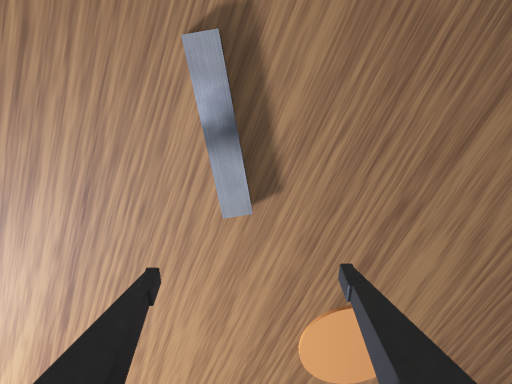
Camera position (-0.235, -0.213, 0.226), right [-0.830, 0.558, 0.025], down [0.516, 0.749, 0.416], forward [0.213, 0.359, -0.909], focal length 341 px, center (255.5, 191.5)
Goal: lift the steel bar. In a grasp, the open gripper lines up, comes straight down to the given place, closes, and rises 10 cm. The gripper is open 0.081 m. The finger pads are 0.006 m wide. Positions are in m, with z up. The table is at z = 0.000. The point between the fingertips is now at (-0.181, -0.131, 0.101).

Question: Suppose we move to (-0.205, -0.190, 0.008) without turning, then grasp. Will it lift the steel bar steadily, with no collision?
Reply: Yes

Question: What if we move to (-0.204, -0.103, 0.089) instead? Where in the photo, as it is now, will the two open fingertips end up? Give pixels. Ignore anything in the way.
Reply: (239, 276) and (400, 273)

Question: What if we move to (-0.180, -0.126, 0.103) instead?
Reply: (165, 287) and (343, 284)

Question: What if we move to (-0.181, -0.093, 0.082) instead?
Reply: (215, 300) and (363, 297)

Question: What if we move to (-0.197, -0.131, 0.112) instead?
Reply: (185, 274) and (380, 270)
